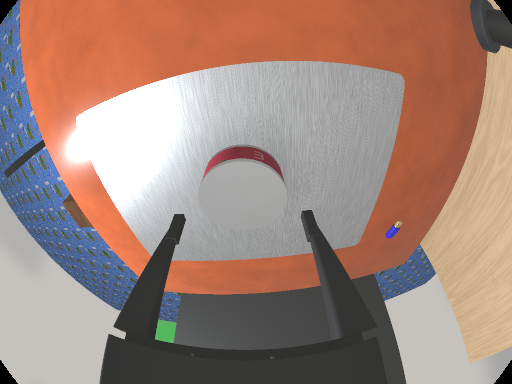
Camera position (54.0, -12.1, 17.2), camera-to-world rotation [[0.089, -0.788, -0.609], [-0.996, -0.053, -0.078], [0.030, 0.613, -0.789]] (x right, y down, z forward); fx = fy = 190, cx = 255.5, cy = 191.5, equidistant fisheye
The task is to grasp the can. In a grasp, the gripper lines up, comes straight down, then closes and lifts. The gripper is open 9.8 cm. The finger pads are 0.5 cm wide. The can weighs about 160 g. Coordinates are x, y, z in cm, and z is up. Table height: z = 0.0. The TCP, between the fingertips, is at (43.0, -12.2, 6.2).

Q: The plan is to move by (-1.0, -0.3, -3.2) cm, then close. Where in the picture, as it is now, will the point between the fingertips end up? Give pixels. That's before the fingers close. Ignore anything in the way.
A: (245, 200)

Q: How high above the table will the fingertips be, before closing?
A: 3.0 cm

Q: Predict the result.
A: It's held firmly, and lifts cleanly.

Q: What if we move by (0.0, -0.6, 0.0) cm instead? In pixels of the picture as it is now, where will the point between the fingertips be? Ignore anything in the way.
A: (249, 216)

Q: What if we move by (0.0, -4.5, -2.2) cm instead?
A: (291, 201)

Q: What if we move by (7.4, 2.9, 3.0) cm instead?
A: (185, 145)

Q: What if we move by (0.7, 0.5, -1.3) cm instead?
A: (236, 199)
